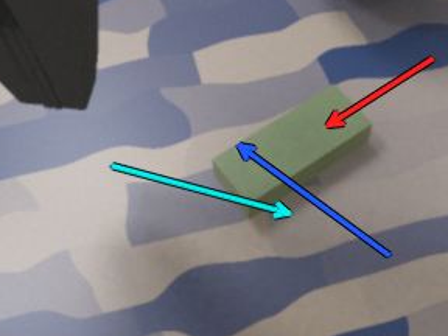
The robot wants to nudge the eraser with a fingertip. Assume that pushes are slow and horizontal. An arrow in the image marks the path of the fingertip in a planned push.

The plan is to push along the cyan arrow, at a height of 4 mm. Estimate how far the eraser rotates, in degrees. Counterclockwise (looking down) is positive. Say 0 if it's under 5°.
33
